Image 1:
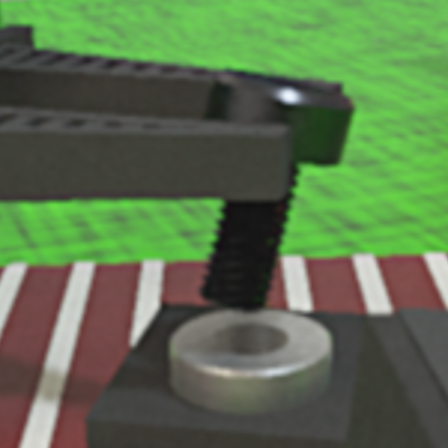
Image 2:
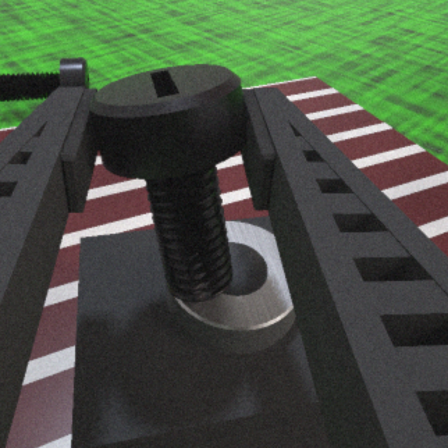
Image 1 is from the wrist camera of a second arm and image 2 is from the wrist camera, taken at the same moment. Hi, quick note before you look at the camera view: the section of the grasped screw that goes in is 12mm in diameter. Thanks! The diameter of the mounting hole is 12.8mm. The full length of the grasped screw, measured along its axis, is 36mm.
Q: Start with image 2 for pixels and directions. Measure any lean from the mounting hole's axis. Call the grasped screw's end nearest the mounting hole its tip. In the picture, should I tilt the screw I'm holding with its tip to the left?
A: Yes
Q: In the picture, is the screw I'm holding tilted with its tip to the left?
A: No
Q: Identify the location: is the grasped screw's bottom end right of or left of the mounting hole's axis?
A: Left
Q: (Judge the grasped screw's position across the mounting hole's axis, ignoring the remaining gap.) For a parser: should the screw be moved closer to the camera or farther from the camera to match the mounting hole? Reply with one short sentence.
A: It should be moved farther from the camera.
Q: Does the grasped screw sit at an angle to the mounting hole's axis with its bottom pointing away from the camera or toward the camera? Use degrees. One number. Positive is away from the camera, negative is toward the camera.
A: -10
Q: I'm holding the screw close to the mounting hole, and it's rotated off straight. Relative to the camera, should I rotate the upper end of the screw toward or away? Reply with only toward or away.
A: toward
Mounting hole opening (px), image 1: (250, 338)
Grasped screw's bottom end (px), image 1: (232, 301)
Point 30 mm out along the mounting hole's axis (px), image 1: (248, 154)
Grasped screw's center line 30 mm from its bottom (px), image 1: (276, 121)
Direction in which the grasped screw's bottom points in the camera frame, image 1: [-0.20, 0.91, 0.35]
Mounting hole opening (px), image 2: (234, 267)
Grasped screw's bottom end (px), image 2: (200, 279)
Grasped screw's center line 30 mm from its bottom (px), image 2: (170, 119)
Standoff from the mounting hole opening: 3 mm
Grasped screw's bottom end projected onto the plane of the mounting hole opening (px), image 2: (199, 291)
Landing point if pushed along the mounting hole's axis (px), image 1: (232, 319)
